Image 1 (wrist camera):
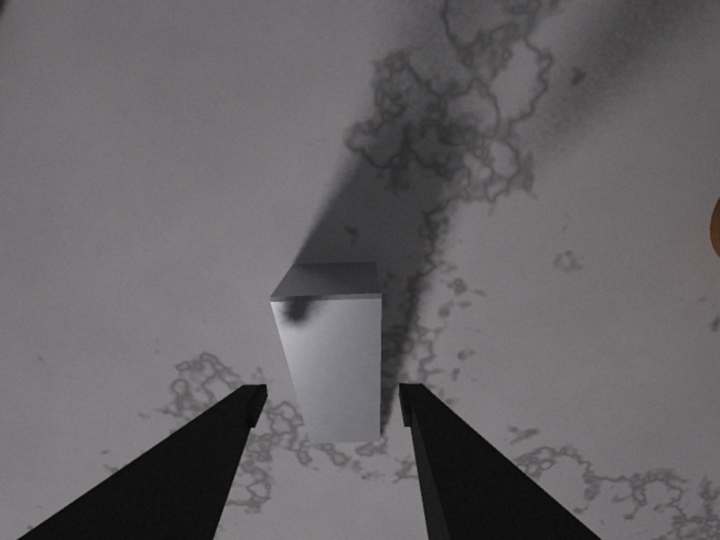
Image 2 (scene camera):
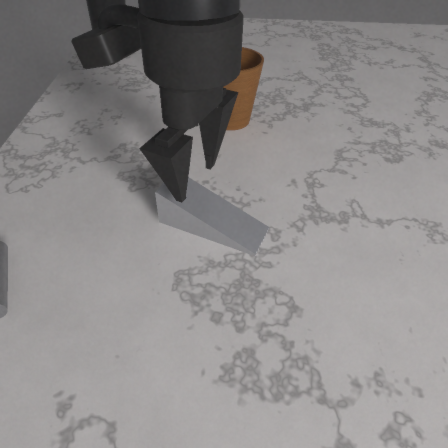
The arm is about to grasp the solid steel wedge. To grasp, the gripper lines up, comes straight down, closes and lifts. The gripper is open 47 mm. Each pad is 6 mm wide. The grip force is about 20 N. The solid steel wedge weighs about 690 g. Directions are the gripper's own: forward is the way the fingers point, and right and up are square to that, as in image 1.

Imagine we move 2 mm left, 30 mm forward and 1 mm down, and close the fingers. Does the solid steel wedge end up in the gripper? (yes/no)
yes
